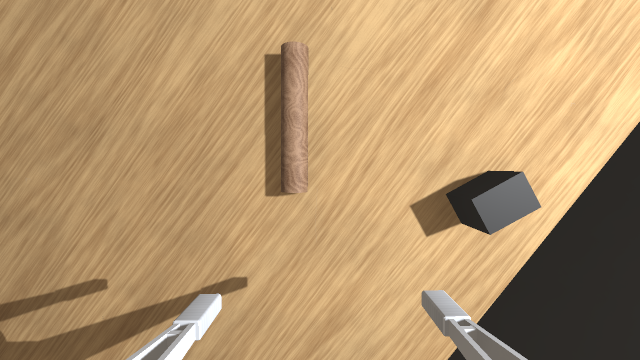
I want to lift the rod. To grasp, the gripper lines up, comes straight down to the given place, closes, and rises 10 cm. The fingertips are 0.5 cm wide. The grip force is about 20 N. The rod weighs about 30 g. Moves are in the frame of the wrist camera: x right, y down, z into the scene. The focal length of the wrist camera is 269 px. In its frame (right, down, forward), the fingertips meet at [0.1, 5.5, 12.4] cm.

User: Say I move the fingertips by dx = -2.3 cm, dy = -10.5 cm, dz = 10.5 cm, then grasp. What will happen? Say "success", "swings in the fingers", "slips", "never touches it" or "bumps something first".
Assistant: success

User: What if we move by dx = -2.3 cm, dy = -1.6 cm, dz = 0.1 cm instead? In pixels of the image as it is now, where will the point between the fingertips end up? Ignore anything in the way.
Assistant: [271, 264]

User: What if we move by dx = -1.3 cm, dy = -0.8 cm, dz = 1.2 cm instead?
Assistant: [295, 273]

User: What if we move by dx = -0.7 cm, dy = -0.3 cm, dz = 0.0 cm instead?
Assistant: [307, 293]

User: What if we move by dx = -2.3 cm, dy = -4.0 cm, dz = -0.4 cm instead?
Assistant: [270, 215]

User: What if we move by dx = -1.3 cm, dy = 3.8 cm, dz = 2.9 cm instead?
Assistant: [299, 343]

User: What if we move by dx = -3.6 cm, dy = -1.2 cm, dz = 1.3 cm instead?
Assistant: [250, 265]

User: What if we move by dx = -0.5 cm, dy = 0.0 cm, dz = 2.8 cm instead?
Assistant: [312, 278]
